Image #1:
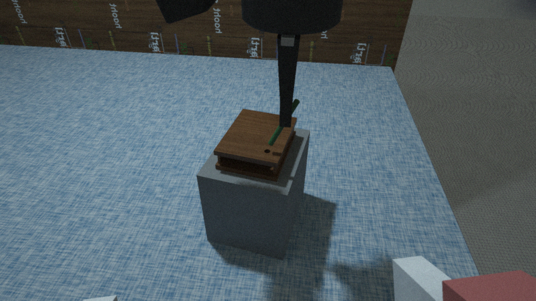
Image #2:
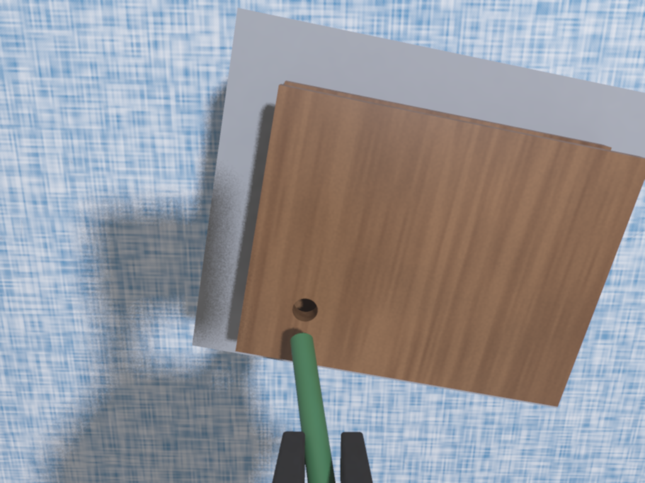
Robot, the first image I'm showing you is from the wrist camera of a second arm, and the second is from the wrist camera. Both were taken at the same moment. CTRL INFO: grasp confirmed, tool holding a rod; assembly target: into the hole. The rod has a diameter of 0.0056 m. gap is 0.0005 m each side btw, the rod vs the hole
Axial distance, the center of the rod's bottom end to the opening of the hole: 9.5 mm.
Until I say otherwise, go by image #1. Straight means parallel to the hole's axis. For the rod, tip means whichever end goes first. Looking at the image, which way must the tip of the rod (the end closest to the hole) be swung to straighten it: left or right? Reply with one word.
right

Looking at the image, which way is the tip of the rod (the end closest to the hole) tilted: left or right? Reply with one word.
left

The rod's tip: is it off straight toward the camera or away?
Toward, by 7°.

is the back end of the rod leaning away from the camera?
yes

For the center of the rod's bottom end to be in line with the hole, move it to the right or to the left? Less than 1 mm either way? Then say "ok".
Left

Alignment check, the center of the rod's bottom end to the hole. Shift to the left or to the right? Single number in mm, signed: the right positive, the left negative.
-3

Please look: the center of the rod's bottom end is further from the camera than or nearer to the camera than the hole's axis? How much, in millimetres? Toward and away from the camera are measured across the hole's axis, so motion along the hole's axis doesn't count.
1 mm nearer
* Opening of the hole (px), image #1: (267, 151)
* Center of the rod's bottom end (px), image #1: (270, 144)
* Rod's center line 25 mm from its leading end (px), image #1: (282, 125)
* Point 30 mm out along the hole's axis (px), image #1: (267, 127)
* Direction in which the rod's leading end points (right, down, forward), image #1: [-0.47, 0.75, 0.46]
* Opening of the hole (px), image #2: (305, 310)
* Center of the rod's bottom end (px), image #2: (301, 337)
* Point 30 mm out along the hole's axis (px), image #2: (300, 372)
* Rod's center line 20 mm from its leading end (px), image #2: (311, 412)
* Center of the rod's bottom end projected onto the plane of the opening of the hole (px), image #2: (302, 320)
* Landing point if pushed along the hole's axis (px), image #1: (269, 151)

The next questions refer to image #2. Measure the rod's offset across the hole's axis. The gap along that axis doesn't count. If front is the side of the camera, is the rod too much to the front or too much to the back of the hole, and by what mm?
Too much to the back, 3 mm.

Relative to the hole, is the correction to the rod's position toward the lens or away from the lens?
Toward the lens
